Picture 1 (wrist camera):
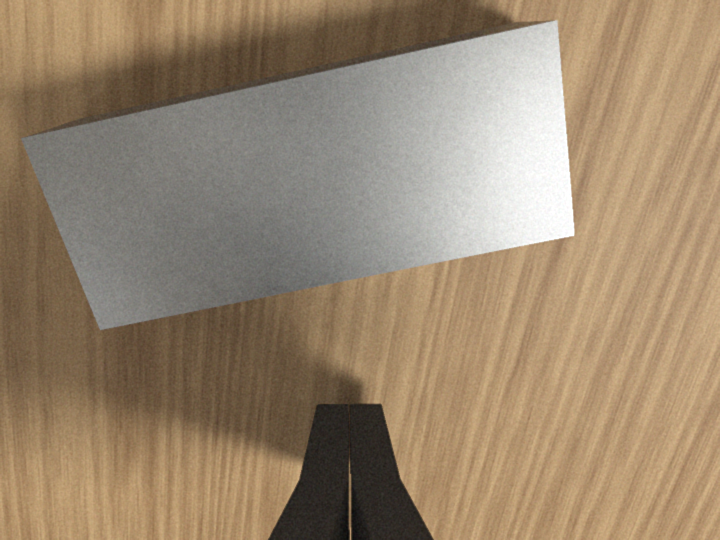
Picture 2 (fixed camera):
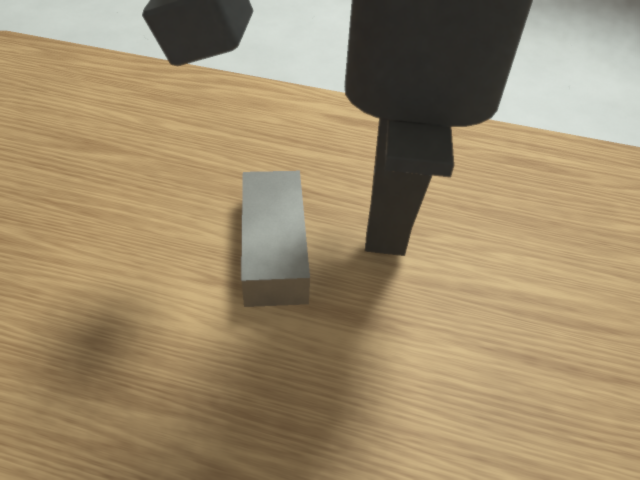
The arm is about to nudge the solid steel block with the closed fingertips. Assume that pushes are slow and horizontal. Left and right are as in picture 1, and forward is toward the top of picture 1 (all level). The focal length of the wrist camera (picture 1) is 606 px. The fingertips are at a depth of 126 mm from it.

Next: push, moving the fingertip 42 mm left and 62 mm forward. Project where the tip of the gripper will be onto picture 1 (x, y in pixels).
[101, 148]

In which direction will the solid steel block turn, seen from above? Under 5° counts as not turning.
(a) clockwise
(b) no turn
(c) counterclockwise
a
